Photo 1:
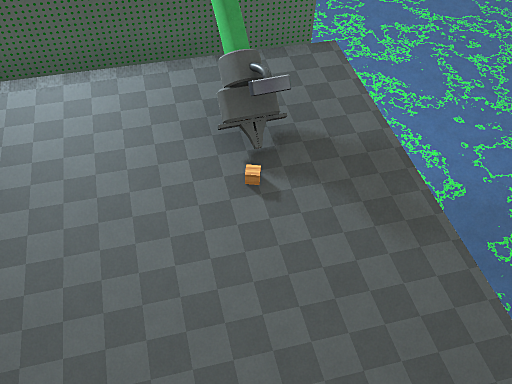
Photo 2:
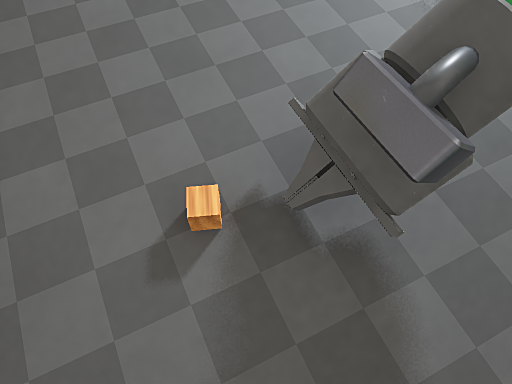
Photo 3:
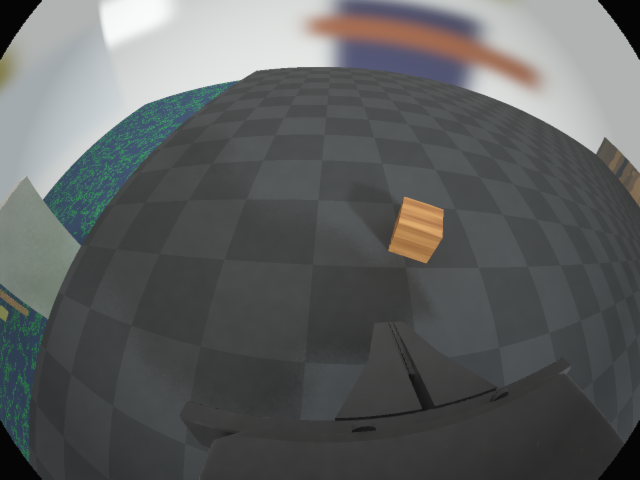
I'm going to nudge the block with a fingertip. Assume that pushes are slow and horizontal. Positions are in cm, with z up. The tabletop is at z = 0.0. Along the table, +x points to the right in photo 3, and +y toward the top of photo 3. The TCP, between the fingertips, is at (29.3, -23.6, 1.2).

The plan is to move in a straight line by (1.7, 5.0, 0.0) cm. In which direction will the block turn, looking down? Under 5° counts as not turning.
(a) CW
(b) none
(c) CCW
a

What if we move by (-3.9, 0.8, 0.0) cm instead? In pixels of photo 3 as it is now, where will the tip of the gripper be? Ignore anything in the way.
(288, 317)

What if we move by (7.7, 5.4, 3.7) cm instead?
(517, 185)

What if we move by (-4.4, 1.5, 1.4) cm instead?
(269, 284)

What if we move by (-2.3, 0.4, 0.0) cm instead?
(328, 327)
